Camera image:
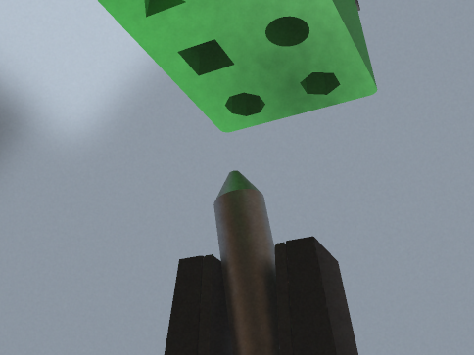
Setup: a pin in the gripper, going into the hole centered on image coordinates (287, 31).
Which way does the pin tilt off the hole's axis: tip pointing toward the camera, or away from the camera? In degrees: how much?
0°
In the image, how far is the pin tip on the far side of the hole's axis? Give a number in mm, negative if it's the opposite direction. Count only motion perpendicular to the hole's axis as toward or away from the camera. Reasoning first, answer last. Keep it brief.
Tip at [234, 173], hole at [287, 31]
Gap along the axis ≈ 36.7 mm
Pushed straight in, it lands at [235, 46]
Its miss has a component of 13.0 px away from the camera
Scale that way ≈ 2.52 px/mm
Offset = 13.0 / 2.52 = 5.2 mm
Final answer: 5.2
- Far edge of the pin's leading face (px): [234, 176]
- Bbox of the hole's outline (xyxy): [265, 16, 309, 46]
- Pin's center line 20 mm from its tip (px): [250, 271]
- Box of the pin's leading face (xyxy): [228, 170, 239, 176]
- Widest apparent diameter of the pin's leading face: 11 px
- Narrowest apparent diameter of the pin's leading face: 6 px
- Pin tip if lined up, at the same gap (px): [299, 160]
